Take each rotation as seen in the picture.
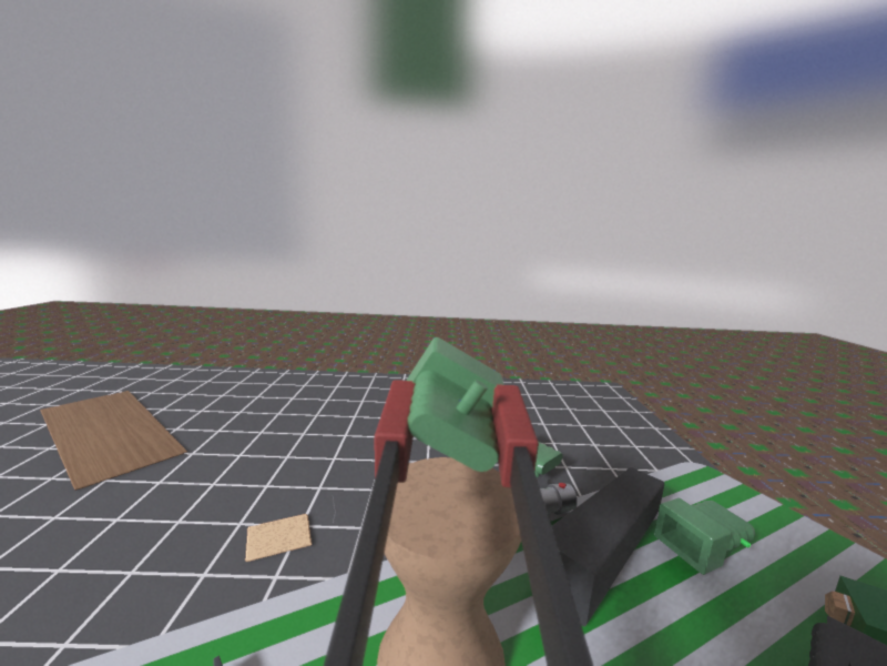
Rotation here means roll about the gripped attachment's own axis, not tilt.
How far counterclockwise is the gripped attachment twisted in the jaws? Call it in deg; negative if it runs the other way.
-29
